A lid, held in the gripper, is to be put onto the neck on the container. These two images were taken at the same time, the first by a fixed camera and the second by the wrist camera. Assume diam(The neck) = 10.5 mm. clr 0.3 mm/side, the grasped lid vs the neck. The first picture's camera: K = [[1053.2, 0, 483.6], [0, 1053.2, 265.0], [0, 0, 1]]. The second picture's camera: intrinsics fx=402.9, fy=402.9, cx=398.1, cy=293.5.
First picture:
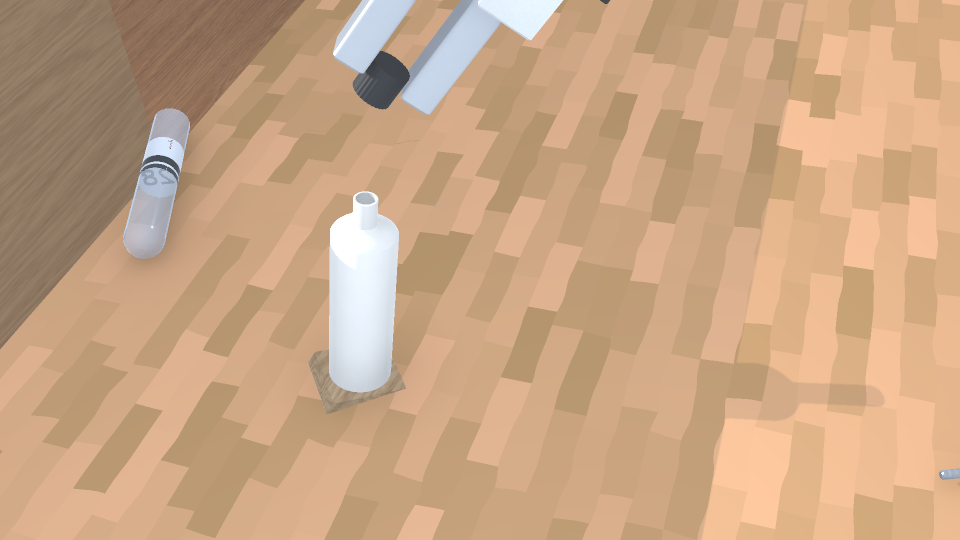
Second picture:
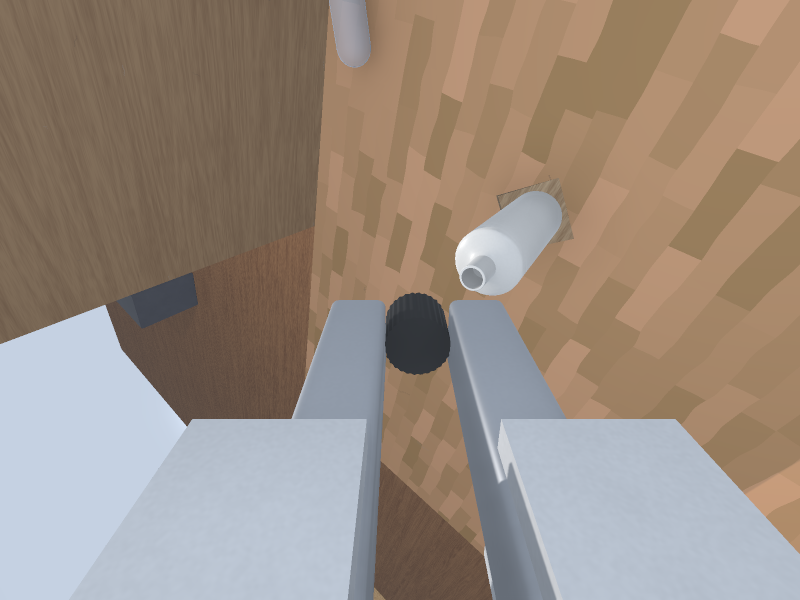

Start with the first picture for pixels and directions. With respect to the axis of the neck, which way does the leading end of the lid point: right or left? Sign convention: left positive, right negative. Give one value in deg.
+30
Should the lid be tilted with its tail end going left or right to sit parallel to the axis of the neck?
left
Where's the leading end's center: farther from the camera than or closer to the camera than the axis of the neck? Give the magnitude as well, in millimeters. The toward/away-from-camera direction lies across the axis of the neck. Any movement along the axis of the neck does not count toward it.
farther, 5.2 mm
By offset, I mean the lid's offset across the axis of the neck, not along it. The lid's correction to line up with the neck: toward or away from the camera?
Toward
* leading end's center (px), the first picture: (370, 94)
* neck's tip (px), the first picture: (365, 198)
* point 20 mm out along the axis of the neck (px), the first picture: (367, 158)
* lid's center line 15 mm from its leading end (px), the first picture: (391, 66)
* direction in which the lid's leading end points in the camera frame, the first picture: [-0.58, 0.65, 0.49]
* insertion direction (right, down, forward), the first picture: [-0.10, 0.77, 0.63]
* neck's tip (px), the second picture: (472, 278)
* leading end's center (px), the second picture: (415, 319)
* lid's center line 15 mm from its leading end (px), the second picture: (417, 346)
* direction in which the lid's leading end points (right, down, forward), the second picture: [0.00, -0.40, 0.92]
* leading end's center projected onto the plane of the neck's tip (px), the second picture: (473, 266)
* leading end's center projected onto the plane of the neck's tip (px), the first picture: (367, 191)
